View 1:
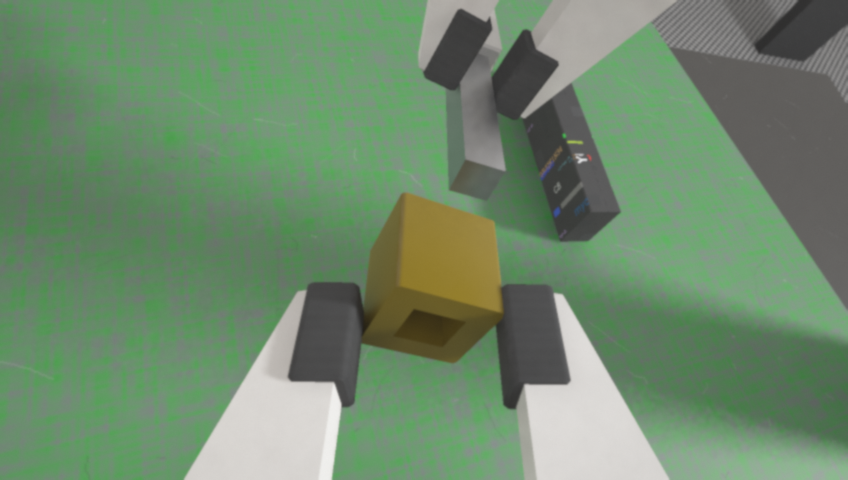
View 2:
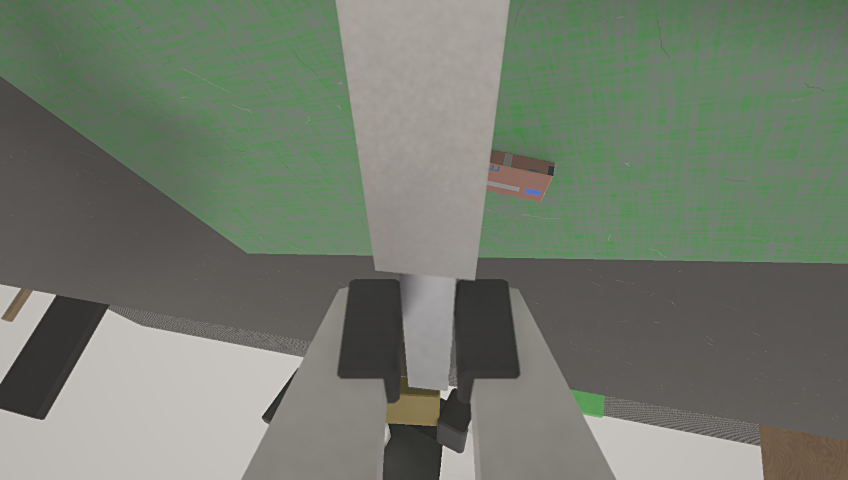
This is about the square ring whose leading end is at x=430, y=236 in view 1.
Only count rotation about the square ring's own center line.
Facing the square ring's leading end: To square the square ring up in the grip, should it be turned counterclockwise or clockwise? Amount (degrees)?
Clockwise, 24°
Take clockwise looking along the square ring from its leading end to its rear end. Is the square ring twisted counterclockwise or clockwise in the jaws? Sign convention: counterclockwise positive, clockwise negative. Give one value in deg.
+24
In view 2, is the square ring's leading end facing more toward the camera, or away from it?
Toward
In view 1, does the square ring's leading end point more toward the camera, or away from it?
Away
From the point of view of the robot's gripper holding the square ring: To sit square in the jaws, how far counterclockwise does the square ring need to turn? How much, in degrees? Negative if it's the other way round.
+24
